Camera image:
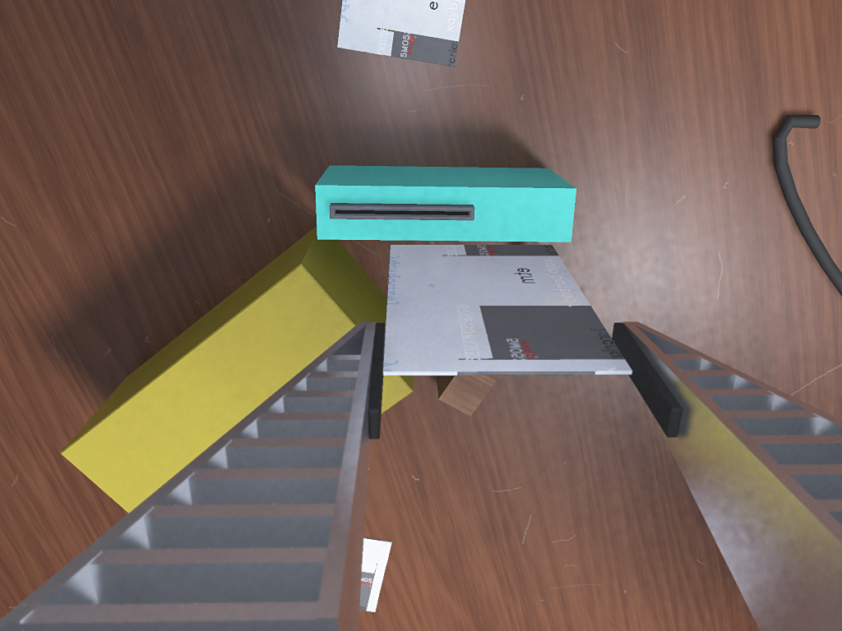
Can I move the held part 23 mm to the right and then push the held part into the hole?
No. That move goes the wrong way. Swing the held part's back end 4 degrees toward the top of the picture, pivoting on its leading end. Move the held part 23 mm to the left. Then push it straight in.
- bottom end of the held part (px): (471, 245)
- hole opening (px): (402, 213)
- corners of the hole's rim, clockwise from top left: (336, 210), (467, 211), (467, 215), (336, 214)
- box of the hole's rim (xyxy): [336, 210, 467, 215]
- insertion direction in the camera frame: [-0.02, -0.34, 0.94]
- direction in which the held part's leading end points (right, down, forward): [-0.02, -0.40, 0.92]
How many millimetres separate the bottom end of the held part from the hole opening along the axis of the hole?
Unclear from nearly end-on: roughly 46 to 74 mm. A side view would settle it.
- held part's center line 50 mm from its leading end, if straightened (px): (489, 295)
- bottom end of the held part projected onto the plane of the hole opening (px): (459, 212)
